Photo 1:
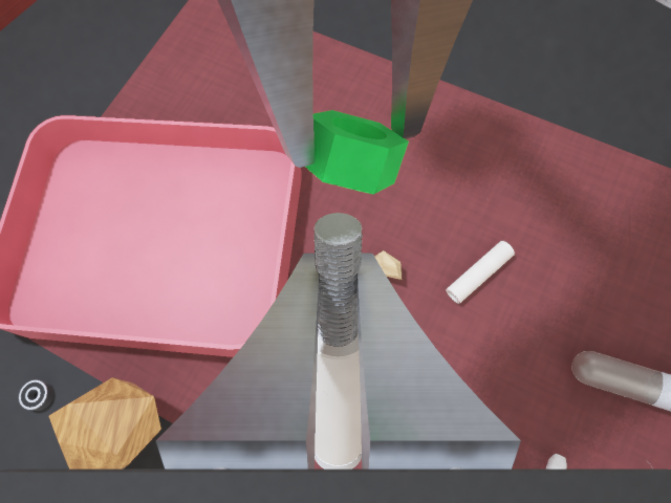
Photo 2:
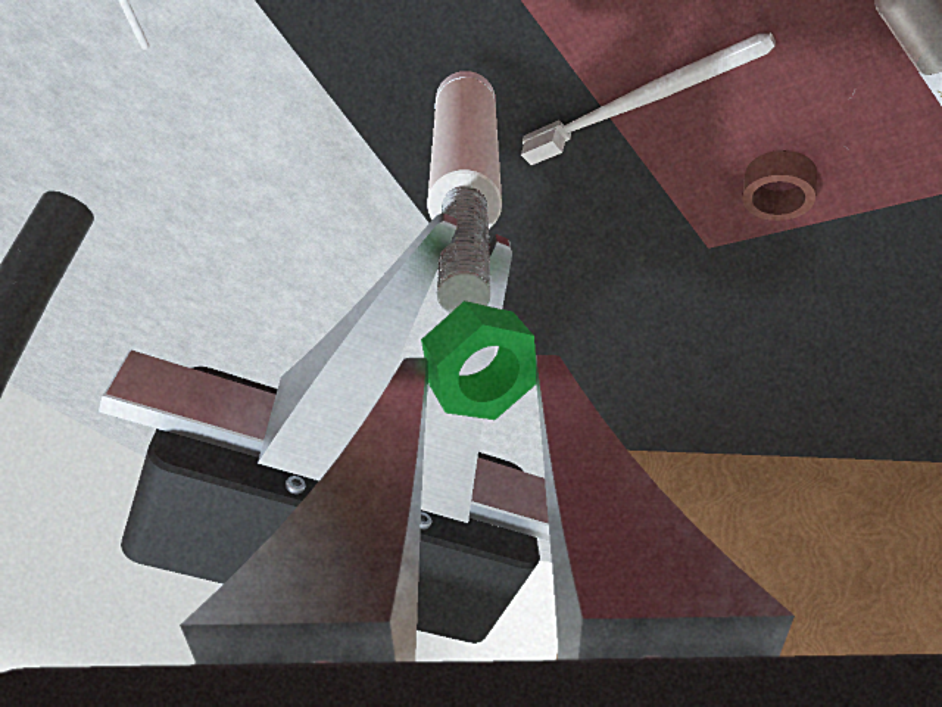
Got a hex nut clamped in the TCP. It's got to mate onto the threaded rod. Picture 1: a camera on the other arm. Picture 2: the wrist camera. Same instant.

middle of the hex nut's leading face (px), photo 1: [346, 172]
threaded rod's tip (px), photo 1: [338, 227]
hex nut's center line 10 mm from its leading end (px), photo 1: [358, 129]
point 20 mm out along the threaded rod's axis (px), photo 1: [338, 156]
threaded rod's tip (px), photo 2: [464, 295]
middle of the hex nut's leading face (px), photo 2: [470, 348]
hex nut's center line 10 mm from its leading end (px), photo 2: [488, 374]
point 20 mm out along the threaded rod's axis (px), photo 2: [463, 355]
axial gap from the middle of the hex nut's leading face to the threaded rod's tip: 16 mm
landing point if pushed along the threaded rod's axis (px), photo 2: [470, 300]
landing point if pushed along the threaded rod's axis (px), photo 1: [345, 228]
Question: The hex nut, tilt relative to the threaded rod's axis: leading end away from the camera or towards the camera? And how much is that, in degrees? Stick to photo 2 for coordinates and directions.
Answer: away, 8°
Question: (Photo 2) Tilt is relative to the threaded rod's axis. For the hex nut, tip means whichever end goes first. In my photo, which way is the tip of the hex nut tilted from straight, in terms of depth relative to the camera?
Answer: Away from the camera
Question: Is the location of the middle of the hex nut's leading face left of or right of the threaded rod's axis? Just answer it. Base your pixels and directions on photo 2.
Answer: right
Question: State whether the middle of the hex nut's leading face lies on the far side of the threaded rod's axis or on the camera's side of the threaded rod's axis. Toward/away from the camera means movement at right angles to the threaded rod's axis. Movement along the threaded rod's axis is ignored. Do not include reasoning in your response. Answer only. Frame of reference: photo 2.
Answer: far side
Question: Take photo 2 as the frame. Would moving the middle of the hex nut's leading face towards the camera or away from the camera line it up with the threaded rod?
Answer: towards
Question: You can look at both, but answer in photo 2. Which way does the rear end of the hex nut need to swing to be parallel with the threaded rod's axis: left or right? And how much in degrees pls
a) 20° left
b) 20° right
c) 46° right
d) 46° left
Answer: a
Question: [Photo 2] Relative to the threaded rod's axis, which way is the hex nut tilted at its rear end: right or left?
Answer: right
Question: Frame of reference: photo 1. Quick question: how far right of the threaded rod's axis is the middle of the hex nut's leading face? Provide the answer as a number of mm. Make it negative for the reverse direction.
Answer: 2
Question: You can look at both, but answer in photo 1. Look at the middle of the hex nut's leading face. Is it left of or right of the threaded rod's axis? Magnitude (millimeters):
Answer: right, 2 mm
